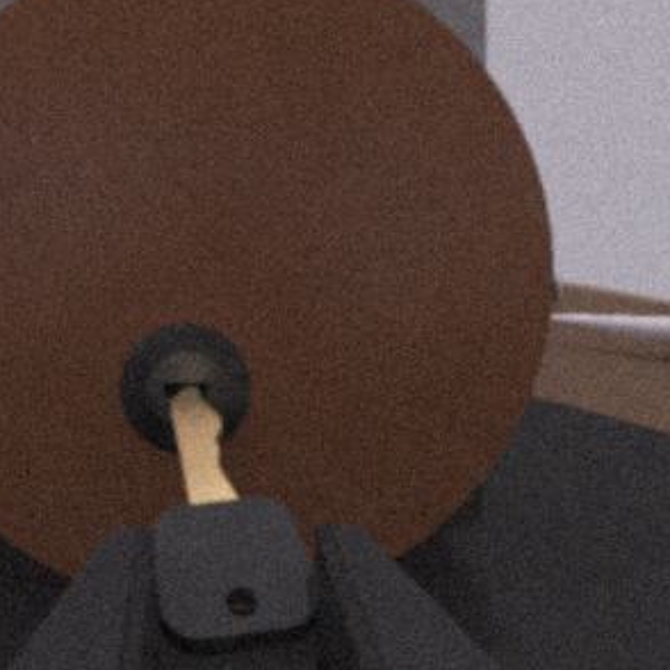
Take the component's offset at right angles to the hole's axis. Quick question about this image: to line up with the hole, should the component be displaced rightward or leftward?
It should be displaced leftward.

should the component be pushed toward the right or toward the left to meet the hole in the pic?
toward the left

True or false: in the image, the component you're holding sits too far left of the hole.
False

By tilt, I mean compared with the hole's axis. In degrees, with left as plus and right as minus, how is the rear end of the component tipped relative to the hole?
-9°

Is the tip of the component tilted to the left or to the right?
The tip is tilted to the left.

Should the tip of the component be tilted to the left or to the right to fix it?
The tip should be tilted to the right.

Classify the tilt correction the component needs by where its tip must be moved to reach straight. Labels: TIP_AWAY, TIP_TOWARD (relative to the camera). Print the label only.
TIP_AWAY
